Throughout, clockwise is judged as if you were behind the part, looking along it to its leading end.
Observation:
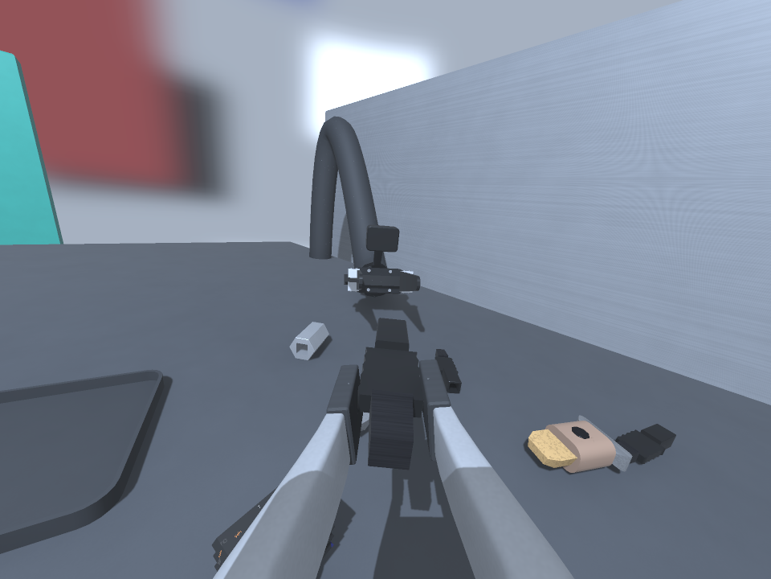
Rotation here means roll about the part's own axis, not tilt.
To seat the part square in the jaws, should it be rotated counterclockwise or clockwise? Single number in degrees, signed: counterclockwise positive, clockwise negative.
10

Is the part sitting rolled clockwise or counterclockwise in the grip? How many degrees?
Clockwise, 10°
